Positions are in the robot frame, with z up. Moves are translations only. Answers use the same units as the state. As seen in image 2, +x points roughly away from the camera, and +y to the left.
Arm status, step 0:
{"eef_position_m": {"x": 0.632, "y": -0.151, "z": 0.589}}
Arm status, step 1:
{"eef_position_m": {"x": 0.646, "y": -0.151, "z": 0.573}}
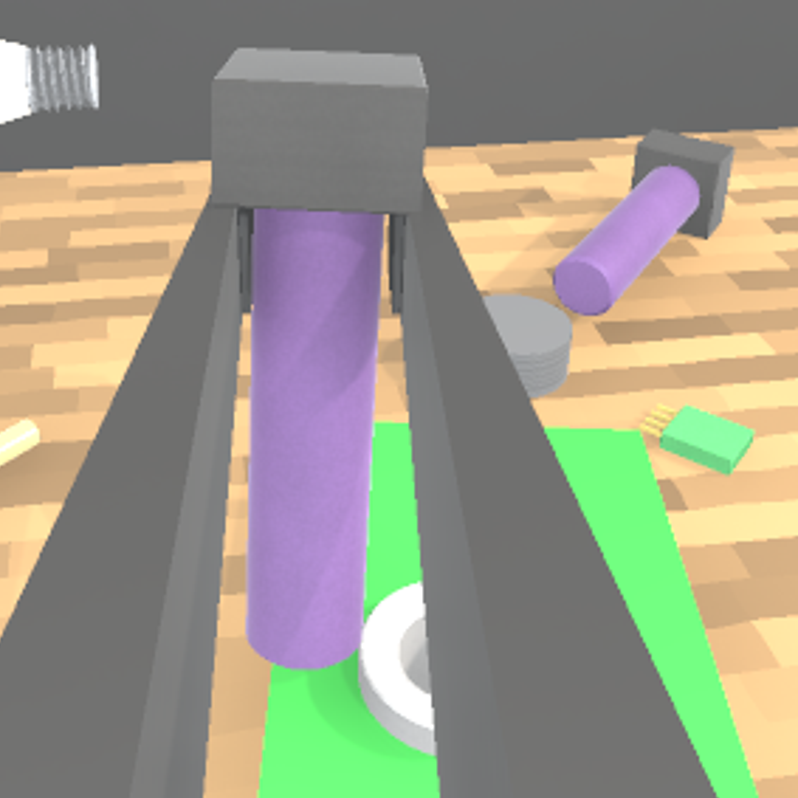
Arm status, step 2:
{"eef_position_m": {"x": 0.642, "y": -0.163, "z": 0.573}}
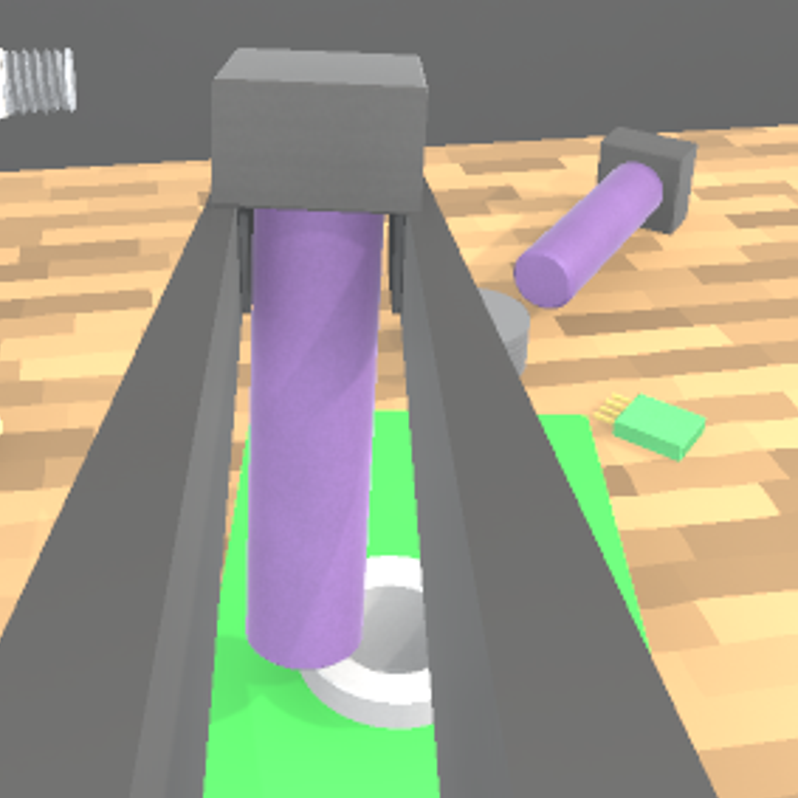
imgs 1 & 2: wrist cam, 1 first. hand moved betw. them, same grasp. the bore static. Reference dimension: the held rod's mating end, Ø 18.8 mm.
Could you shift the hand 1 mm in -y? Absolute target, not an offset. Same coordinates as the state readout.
{"x": 0.642, "y": -0.164, "z": 0.573}

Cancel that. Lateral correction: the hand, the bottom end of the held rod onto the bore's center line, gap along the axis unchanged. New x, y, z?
{"x": 0.651, "y": -0.177, "z": 0.573}

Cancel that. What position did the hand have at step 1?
{"x": 0.646, "y": -0.151, "z": 0.573}
